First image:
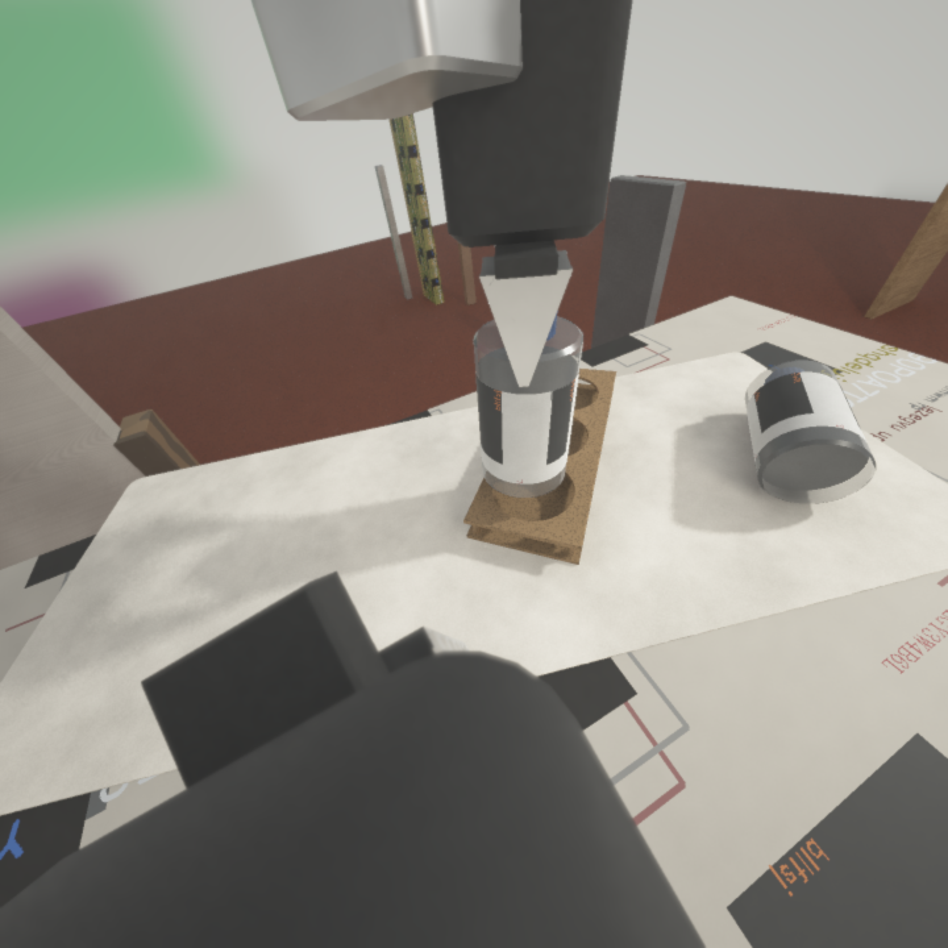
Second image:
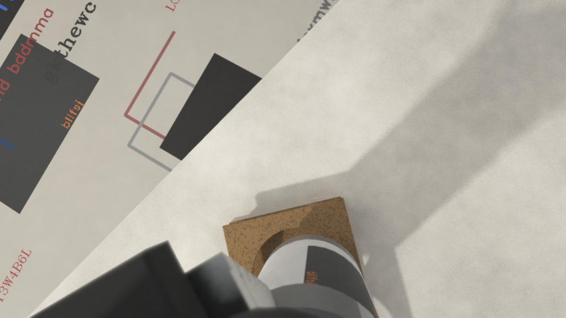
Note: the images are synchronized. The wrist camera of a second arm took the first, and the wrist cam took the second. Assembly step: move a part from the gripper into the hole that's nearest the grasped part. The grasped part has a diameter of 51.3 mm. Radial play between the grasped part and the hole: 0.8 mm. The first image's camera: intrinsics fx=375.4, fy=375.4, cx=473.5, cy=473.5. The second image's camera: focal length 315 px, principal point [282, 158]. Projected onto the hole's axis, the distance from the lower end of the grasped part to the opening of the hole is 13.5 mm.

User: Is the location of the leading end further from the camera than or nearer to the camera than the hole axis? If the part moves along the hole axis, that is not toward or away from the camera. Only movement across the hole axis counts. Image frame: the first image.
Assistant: further
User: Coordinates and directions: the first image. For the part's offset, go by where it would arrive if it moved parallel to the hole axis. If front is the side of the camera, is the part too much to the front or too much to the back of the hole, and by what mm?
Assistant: Too much to the back, 3.5 mm.
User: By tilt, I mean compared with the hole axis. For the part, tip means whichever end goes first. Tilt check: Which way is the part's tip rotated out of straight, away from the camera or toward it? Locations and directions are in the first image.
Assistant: The tip is rotated 2° toward the camera.
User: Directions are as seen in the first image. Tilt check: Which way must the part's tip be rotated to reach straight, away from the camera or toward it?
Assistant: The tip must be rotated 2° away from the camera.
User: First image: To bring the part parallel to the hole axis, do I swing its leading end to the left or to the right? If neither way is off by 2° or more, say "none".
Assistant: right
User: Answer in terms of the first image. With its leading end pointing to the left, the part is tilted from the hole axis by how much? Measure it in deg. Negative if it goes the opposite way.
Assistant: 3
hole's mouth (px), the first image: [532, 488]
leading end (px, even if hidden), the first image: [523, 470]
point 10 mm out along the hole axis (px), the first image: [532, 477]
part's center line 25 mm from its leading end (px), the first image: [524, 438]
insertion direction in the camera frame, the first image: [0.11, 0.70, 0.70]
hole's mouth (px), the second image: [299, 275]
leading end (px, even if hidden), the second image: [311, 283]
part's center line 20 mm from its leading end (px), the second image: [310, 300]
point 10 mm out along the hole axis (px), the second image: [298, 280]
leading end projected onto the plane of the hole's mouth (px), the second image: [311, 276]
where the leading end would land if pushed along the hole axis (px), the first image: [523, 484]
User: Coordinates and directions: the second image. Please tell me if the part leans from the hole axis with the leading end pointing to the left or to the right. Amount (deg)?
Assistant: 1° right
